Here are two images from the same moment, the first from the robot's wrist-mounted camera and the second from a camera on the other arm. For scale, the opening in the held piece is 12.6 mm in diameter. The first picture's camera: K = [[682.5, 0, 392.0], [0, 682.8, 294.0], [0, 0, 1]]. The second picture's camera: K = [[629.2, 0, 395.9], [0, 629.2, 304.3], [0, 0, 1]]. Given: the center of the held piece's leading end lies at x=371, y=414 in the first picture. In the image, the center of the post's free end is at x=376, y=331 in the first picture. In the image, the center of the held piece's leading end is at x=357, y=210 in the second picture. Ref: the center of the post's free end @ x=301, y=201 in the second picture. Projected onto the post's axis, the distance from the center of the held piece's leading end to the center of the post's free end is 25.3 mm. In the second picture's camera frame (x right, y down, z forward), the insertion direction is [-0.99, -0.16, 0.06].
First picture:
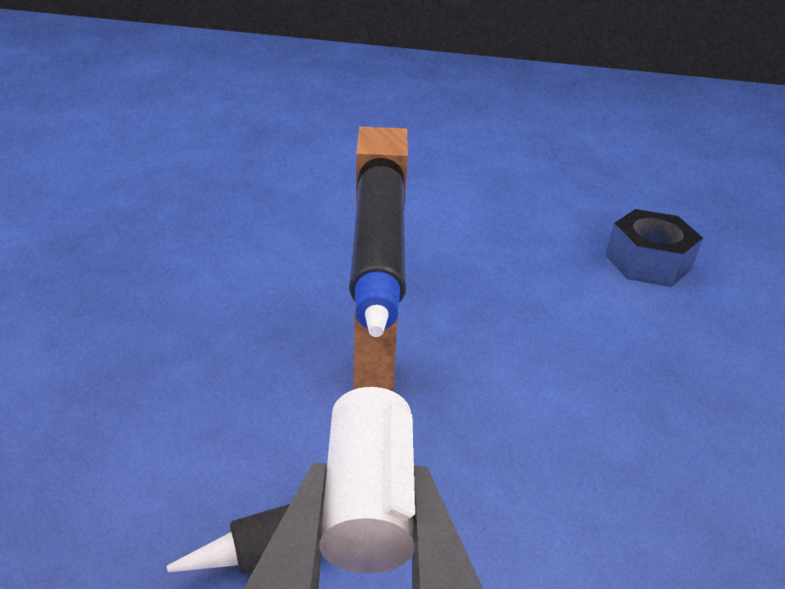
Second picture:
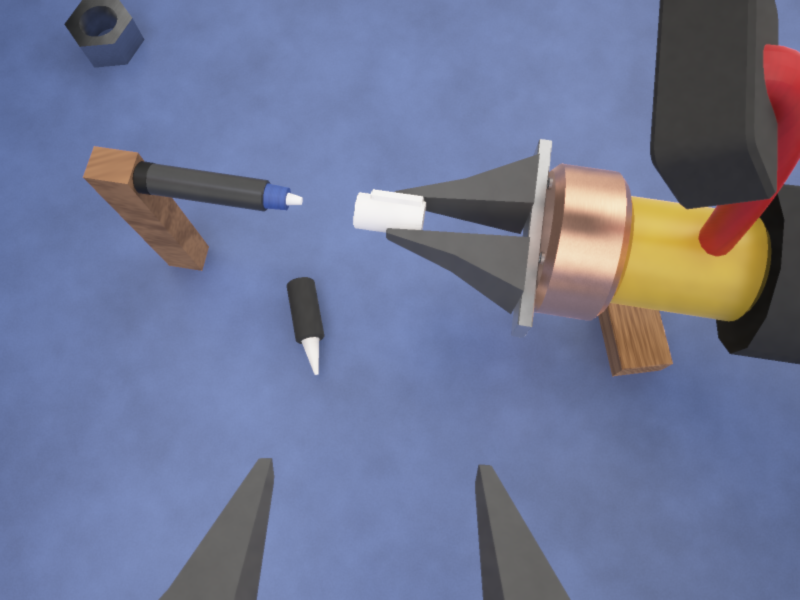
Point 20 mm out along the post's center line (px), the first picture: x=374, y=394
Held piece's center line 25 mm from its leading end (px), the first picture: x=367, y=522
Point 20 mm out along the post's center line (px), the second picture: x=345, y=207
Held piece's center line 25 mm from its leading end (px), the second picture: x=412, y=218
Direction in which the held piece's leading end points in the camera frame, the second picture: [-0.99, -0.15, 0.07]
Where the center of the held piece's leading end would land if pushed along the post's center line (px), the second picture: x=301, y=202
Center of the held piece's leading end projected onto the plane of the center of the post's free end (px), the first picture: x=374, y=332
